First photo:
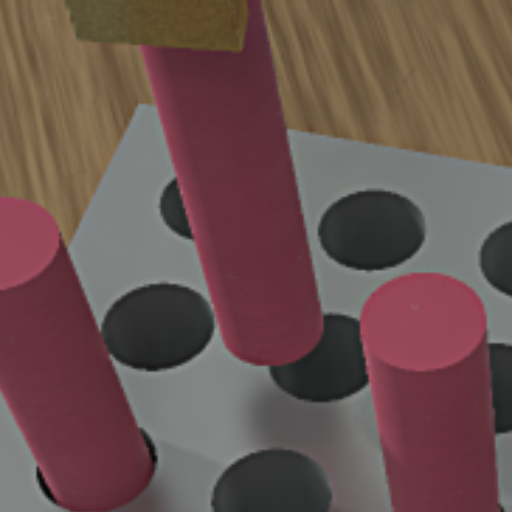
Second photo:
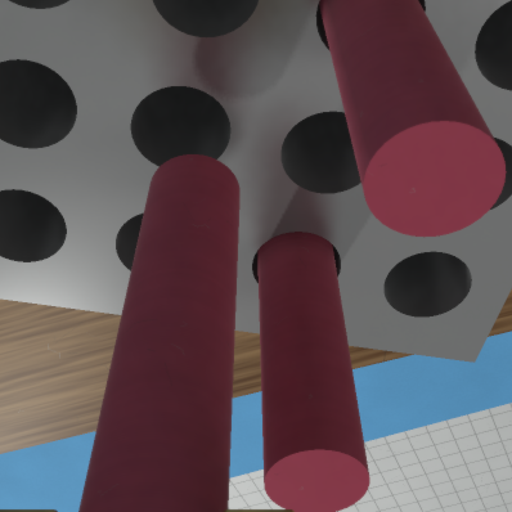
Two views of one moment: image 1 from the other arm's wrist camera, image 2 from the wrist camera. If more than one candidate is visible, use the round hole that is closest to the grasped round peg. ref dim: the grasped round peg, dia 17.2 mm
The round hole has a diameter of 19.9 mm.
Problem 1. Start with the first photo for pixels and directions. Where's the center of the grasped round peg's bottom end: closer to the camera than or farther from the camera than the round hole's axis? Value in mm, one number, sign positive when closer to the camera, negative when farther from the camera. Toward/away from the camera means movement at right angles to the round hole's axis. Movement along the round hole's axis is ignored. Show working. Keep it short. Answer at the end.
The first photo: tip at (272, 326), round hole at (324, 356)
The second photo: tip at (194, 192), round hole at (180, 130)
Let g be the gap along the axis, d the offset away from the first photo's camera, and s the offset to the right in the first photo
s ≈ -7.5 mm
In the first photo it looks 6.4 mm out along the axis: 0.64 g + 0.77 d + 0.02 s = 6.4
In the second photo it looks 4.2 mm across the axis (right is positive): -0.9 d - 0.43 s = 4.2
Solving: g = 11.5 mm, d = -1.1 mm
So: 1.1

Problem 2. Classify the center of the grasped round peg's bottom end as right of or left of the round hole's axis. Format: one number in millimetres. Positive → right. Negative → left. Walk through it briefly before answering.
Tip at (272, 326), round hole at (324, 356)
Gap along the axis ≈ 11.5 mm
Pushed straight in, it lands at (283, 370)
Its miss has a component of 43.2 px left
Scale that way ≈ 5.78 px/mm
Offset = 43.2 / 5.78 = 7.5 mm
So: -7.5

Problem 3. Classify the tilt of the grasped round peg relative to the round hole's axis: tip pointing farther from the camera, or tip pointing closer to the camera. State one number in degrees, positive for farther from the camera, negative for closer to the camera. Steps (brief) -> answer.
If it were straight, the grasped round peg would be seen about 41° from end-on
It's seen about 42° from end-on
Its back end leans 42 - 41 = 1° farther from the camera, so its tip points closer to the camera
So: -1
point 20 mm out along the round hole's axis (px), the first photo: (307, 278)
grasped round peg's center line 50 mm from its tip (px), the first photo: (214, 84)
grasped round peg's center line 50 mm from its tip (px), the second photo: (166, 413)
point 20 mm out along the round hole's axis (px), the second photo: (172, 189)
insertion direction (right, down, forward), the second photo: [0.00, -0.51, 0.86]
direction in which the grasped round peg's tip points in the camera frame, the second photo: [0.02, -0.51, 0.86]
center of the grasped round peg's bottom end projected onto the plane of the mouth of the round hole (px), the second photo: (197, 159)

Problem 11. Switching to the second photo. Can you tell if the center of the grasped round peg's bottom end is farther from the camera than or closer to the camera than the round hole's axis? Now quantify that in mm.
farther, 6.4 mm

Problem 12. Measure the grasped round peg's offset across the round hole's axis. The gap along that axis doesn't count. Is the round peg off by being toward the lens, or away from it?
Away from the lens, 6.4 mm.

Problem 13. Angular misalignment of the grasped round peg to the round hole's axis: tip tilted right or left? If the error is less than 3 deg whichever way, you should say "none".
none
